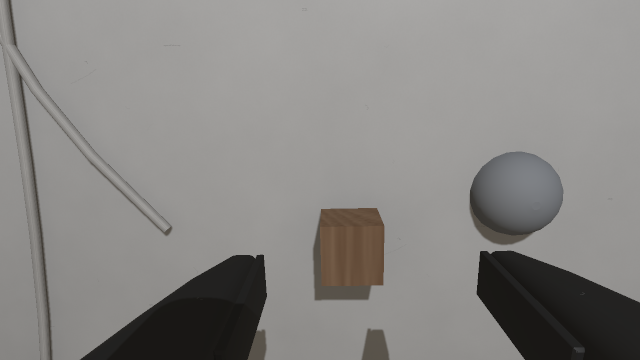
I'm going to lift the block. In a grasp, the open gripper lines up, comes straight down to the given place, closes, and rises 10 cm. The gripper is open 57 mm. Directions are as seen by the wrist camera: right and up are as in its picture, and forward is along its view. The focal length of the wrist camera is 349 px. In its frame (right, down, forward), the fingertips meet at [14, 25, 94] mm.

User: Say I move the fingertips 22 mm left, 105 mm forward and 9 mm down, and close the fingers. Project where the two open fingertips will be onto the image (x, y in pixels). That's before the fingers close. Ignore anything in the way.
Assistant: [256, 241] and [355, 239]

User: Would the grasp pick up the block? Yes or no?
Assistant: No

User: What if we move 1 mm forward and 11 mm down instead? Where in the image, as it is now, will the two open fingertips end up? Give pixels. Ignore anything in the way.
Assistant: [266, 314] and [476, 312]

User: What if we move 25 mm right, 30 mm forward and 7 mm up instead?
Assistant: [347, 232] and [509, 229]

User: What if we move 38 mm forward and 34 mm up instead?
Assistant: [281, 158] and [432, 155]

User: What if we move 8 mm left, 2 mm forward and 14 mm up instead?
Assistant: [238, 221] and [444, 217]
